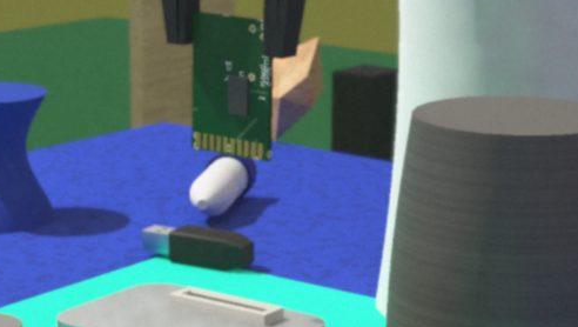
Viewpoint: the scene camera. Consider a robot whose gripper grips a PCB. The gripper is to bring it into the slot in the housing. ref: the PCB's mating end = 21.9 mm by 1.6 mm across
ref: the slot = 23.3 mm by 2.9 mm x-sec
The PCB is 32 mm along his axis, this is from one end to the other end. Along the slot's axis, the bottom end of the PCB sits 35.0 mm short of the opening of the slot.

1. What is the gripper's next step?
Shift the PCB 1.2 mm to the left. Then guide it straight in.
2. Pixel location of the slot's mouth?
(225, 300)
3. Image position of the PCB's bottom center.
(230, 154)
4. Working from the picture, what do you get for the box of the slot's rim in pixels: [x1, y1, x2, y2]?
[183, 290, 269, 310]
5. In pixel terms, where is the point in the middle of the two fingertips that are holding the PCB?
(230, 49)
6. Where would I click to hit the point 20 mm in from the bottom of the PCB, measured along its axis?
(232, 68)
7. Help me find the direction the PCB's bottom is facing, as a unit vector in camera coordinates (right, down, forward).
[-0.02, 0.97, 0.26]
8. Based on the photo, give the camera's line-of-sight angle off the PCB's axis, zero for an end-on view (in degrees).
78
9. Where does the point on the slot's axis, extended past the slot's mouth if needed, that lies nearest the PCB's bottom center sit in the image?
(225, 154)
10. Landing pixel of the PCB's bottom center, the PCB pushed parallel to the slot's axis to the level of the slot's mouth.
(230, 300)
